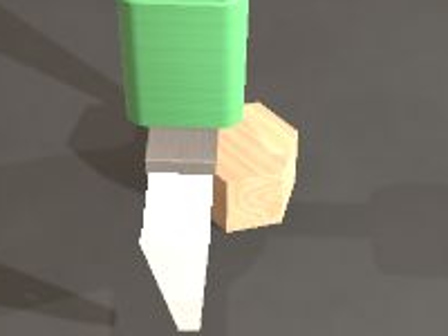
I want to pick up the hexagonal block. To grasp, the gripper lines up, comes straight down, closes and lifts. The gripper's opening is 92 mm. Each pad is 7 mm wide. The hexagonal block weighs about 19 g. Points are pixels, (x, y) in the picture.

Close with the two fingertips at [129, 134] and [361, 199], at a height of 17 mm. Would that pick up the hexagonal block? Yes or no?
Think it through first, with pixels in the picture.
Way in: clear.
The fingers overlap it by 11 mm from their tips.
Width at the pads: 36 mm
Once gripped, the pads press on it head-on.
Weight: about 19 g
Center of mass: [242, 166], 2 mm horizontally from the middle of where it's gripped
The pads can hold that.
Answer: Yes
